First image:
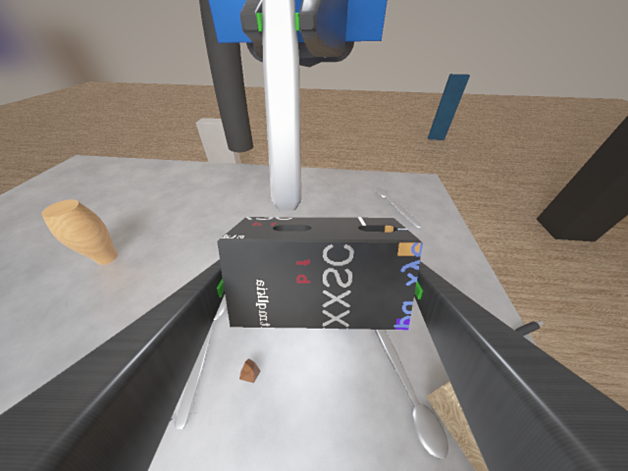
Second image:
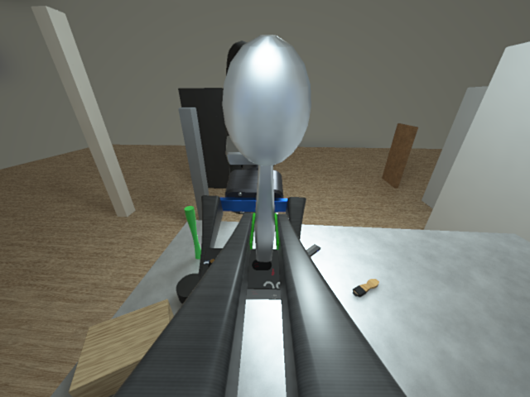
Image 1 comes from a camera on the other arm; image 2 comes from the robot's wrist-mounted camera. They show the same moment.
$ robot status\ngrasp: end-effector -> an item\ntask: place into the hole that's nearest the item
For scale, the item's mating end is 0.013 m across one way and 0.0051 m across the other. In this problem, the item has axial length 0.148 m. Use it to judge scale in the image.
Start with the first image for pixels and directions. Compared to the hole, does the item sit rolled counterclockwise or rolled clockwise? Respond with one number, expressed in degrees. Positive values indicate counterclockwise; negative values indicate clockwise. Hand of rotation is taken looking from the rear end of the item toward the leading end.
0
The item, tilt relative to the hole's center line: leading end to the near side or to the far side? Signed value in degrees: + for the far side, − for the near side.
0
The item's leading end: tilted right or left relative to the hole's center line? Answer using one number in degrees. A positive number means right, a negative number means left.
0
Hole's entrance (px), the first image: (292, 227)
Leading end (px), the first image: (286, 209)
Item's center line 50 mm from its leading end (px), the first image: (281, 73)
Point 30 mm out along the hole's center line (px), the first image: (289, 157)
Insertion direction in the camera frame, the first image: [0.00, 0.94, 0.33]
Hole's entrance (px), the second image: (261, 264)
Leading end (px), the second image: (264, 260)
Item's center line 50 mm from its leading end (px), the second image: (264, 231)
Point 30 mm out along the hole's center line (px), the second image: (261, 251)
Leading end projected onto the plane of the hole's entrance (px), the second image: (264, 263)
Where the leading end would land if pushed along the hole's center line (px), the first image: (287, 228)
